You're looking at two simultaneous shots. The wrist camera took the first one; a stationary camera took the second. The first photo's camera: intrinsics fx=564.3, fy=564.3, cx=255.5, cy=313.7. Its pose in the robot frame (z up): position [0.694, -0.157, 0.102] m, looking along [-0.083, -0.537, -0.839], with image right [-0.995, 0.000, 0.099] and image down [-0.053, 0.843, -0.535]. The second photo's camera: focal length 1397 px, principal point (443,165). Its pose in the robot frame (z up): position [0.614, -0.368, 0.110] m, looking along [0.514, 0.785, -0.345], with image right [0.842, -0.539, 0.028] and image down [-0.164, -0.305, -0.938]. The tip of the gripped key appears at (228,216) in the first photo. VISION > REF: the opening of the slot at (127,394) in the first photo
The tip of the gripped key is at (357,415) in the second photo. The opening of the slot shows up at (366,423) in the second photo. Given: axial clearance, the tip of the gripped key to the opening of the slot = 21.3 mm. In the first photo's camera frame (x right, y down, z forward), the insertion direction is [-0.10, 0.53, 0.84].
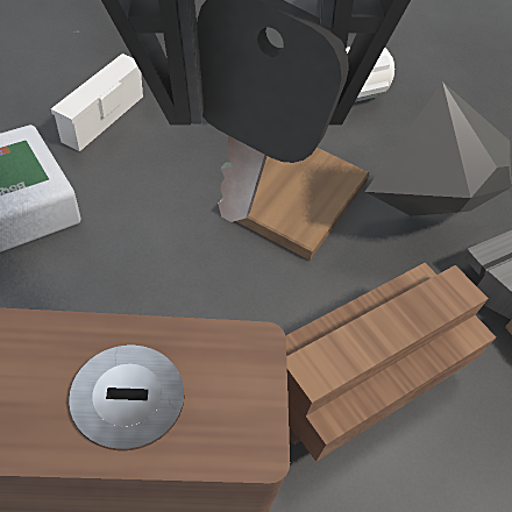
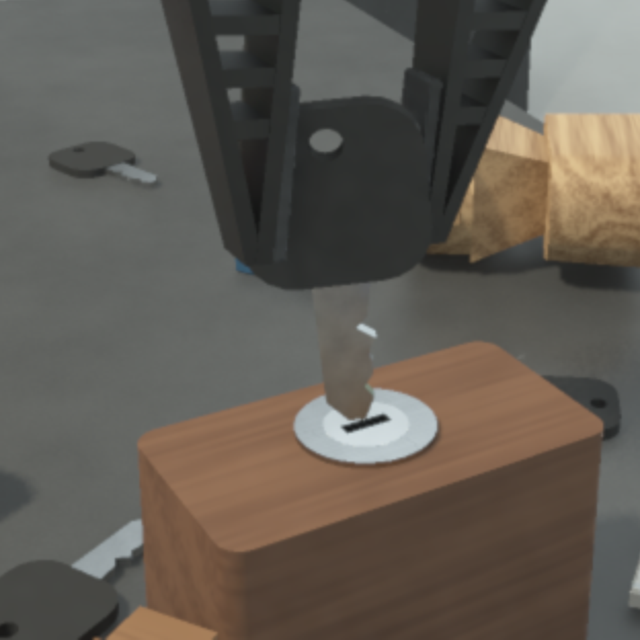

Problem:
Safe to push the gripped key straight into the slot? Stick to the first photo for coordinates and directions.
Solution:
Not yet. Tilt the gripped key's tail end 6° to the left, pivoting on its tip. Roll it 27° anticlockwise, as seen from its tail end. Shift the gripped key 20.7 mm to the left and 26.9 mm toward the viewer. Then guide it straight in.
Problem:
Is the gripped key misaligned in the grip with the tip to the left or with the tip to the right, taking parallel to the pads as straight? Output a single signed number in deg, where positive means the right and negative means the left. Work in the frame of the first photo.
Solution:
-12
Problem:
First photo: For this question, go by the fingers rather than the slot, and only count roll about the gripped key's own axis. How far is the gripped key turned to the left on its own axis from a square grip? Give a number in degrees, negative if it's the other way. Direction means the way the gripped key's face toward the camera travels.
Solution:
27
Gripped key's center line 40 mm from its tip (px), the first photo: (278,22)
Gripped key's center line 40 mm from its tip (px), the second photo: (323,123)
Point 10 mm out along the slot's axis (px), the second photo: (366,366)
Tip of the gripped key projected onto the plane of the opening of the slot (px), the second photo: (356,557)
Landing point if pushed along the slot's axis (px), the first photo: (223,280)
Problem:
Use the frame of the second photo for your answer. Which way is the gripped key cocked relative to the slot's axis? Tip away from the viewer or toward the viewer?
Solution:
Away
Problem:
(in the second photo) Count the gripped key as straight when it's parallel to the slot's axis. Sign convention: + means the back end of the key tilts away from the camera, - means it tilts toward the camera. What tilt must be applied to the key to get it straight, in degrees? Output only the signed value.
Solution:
+3
